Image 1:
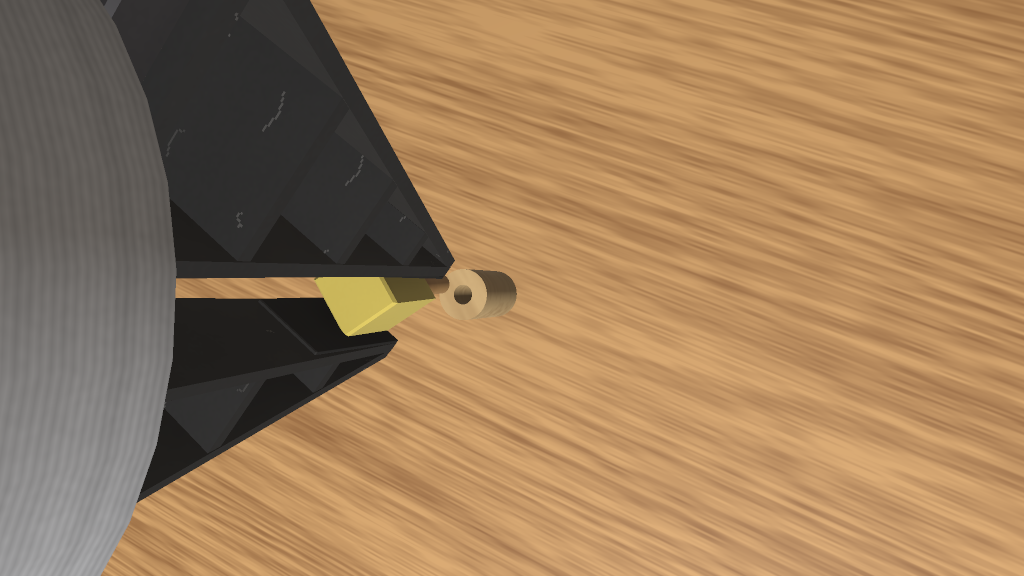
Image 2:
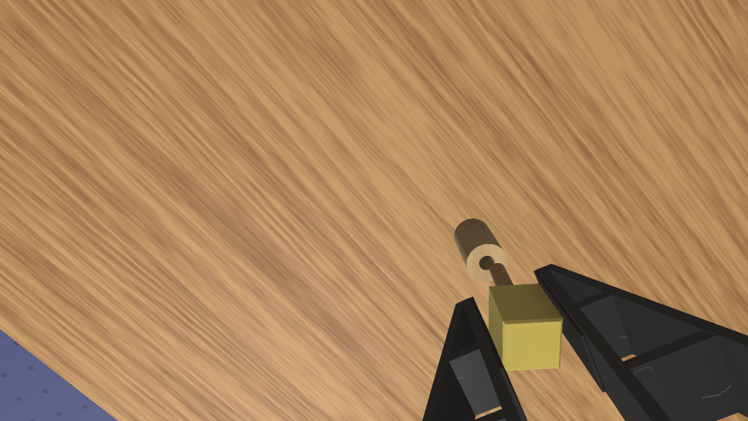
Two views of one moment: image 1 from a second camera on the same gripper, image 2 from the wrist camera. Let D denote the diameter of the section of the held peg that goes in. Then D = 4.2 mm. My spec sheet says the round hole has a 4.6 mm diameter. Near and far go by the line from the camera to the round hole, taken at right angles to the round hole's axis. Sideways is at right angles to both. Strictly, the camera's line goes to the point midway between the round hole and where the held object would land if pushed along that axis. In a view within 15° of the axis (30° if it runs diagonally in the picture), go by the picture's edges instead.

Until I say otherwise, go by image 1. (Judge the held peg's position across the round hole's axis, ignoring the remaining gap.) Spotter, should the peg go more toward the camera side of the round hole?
Yes

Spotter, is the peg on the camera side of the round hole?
No

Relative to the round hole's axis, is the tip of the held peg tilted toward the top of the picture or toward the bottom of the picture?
up

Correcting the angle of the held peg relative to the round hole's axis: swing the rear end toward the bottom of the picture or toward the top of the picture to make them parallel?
up

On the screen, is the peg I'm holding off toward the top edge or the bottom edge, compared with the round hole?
top
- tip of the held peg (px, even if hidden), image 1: [441, 283]
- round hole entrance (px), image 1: [462, 294]
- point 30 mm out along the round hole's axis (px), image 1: [404, 295]
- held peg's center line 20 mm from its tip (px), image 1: [398, 287]
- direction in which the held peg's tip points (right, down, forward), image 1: [0.33, -0.04, 0.94]
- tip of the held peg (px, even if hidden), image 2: [496, 269]
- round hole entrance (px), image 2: [487, 263]
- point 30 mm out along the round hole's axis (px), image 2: [515, 314]
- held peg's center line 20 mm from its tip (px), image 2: [514, 306]
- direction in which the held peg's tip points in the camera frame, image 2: [0.01, -0.34, 0.94]
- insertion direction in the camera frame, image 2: [-0.02, -0.31, 0.95]
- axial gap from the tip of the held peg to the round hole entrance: 10.0 mm
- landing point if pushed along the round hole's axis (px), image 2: [488, 254]
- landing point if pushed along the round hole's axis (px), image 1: [459, 284]
